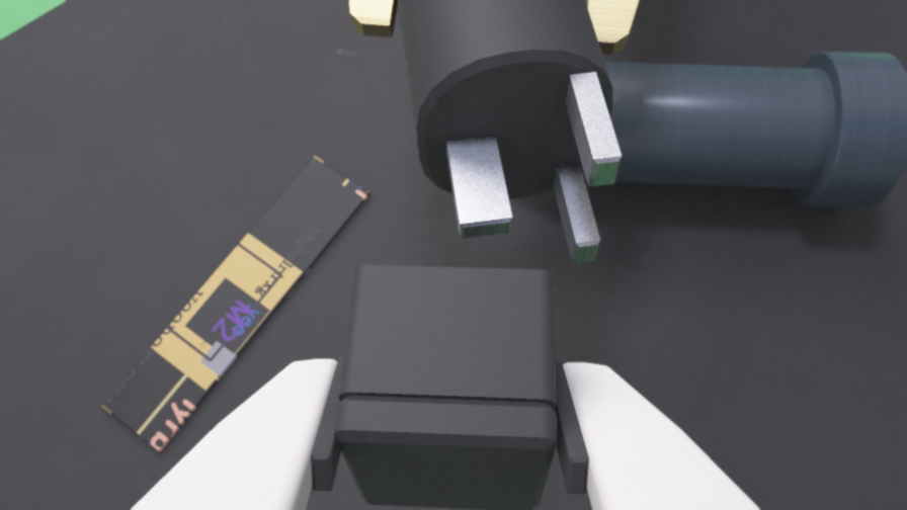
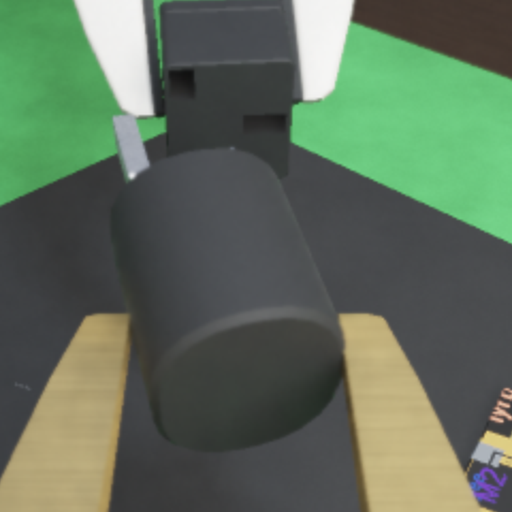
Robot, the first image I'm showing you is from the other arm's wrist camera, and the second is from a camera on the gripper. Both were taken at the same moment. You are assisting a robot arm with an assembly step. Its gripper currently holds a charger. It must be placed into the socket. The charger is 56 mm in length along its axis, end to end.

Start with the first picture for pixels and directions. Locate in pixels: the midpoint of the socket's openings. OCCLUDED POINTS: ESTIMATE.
(455, 319)
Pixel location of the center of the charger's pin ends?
(534, 224)
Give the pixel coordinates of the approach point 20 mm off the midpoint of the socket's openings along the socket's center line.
(461, 208)
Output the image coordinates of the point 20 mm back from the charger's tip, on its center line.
(512, 125)
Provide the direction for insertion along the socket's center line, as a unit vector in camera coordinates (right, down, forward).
[-0.05, 0.86, -0.51]
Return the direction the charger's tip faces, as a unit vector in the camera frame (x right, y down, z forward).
[0.13, 0.84, -0.52]
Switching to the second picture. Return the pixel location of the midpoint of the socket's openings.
(229, 125)
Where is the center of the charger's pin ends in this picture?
(176, 162)
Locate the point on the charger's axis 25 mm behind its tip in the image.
(205, 252)
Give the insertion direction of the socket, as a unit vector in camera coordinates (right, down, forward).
[-0.08, -0.75, 0.65]
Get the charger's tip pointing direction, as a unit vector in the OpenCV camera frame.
[-0.26, -0.73, 0.63]
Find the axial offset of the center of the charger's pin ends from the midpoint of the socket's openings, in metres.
0.015
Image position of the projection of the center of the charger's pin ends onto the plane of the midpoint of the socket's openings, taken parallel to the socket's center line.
(173, 115)
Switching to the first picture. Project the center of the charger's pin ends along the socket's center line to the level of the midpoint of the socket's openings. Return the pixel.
(535, 311)
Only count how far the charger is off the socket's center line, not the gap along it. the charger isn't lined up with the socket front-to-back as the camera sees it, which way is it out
forward, toward the camera
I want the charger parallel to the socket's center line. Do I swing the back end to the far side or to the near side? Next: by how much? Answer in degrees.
0°
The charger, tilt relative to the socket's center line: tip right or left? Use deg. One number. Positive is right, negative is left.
10
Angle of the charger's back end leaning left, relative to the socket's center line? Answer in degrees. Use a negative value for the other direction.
10
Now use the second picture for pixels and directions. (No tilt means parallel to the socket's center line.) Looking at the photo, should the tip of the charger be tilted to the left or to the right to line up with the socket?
To the right.
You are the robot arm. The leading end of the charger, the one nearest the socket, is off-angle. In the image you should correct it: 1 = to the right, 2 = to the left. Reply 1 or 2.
1
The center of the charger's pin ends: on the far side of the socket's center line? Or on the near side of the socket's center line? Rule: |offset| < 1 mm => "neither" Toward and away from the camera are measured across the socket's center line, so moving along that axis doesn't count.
near side
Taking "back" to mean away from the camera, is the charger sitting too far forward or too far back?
too far forward
